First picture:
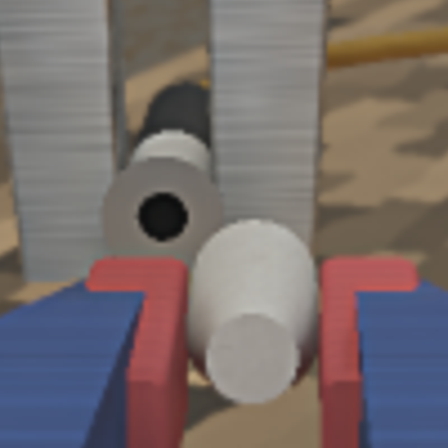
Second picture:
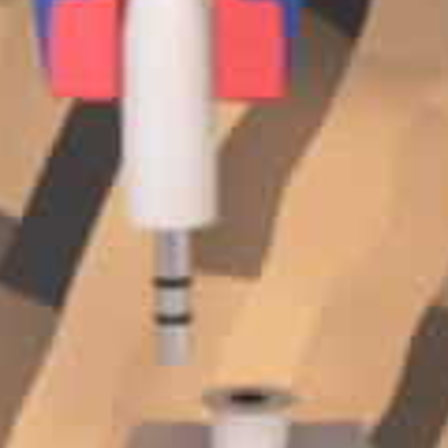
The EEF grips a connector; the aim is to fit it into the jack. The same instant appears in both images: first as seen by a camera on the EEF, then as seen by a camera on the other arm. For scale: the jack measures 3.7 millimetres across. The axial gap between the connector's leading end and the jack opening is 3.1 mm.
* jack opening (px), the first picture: (162, 216)
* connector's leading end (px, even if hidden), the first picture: (255, 244)
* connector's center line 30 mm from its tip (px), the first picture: (252, 331)
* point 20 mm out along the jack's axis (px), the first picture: (147, 281)
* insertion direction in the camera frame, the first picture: [0.00, -0.13, 0.99]
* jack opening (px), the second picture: (248, 398)
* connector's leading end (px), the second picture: (174, 362)
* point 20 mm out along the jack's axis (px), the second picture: (249, 189)
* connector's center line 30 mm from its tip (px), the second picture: (168, 45)
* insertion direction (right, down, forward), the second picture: [0.00, 1.00, -0.08]
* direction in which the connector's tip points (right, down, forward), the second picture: [0.01, 1.00, -0.03]
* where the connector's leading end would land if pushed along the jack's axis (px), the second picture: (174, 392)
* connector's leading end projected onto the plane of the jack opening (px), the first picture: (256, 235)

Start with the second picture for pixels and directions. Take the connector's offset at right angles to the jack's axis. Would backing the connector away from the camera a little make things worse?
Yes

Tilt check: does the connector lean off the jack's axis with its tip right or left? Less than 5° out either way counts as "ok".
ok

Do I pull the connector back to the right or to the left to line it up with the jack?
right

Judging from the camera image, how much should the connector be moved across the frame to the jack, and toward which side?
6.9 mm toward the right

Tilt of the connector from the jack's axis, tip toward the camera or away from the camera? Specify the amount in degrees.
away, 3°

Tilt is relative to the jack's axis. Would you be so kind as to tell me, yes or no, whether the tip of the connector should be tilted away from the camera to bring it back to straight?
No

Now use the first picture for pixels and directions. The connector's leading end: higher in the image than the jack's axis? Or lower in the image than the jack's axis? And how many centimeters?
lower, 0.14 cm

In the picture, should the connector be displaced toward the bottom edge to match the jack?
No
